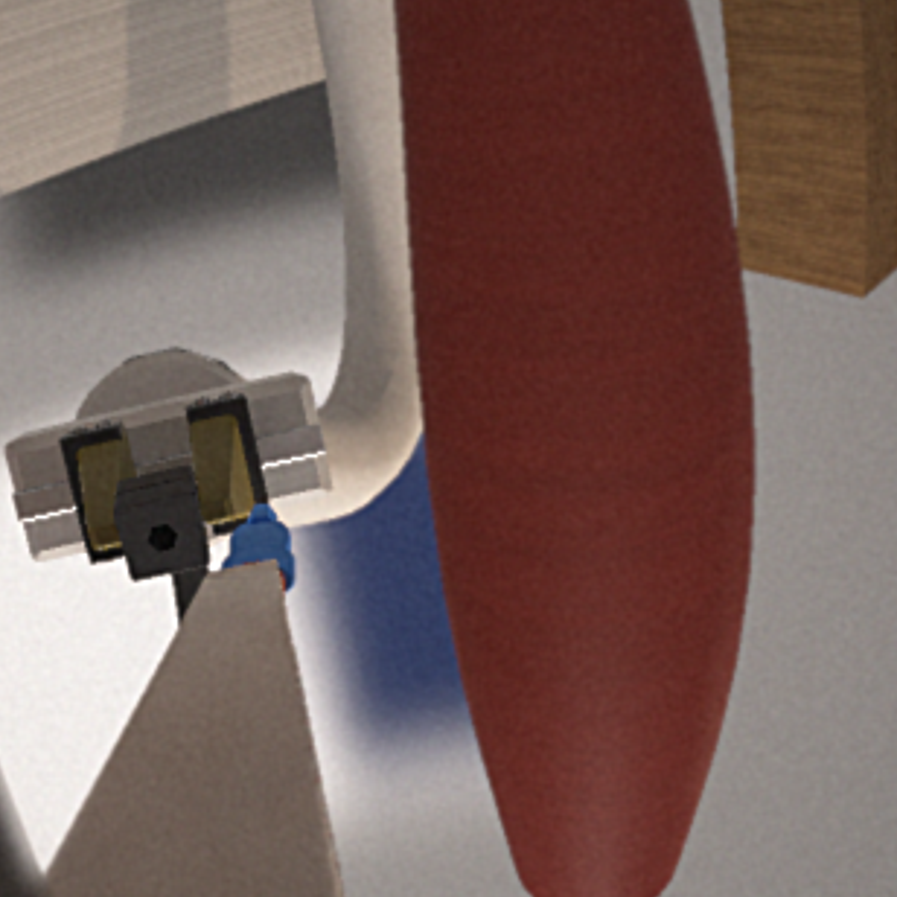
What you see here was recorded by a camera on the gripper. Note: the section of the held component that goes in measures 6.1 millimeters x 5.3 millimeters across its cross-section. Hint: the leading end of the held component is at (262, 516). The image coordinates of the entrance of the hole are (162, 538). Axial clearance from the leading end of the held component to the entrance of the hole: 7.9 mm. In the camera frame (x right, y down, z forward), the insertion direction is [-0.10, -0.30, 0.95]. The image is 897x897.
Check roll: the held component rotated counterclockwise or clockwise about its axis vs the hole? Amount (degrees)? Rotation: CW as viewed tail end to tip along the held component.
Clockwise, 5 deg

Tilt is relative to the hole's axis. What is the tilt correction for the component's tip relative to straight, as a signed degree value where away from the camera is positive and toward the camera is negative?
-7°

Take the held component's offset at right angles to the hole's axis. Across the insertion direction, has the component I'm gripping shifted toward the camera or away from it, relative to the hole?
It has shifted toward the camera.

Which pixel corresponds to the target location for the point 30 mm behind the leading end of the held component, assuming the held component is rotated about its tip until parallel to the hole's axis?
(280, 569)

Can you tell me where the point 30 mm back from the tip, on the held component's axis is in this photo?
(259, 552)

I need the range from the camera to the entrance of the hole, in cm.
21.0 cm

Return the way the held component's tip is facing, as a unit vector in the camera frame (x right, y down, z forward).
[0.03, -0.20, 0.98]

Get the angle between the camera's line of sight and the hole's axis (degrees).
19 deg

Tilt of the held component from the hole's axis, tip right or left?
Right

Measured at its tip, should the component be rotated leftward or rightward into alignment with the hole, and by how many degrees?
Leftward, 6°

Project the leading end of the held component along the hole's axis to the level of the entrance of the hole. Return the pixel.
(258, 505)
